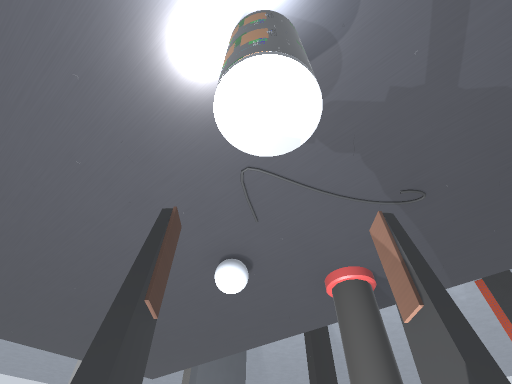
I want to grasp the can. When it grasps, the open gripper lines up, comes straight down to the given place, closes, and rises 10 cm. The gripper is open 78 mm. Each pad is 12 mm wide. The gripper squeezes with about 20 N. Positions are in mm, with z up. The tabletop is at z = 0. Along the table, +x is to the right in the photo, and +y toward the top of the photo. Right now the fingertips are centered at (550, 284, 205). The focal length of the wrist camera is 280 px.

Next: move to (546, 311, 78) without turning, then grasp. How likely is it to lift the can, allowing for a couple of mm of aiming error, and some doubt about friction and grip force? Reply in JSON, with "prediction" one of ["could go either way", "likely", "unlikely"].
{"prediction": "could go either way"}

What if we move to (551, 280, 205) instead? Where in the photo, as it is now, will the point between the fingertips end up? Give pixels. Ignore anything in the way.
(278, 225)

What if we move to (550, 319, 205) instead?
(282, 145)
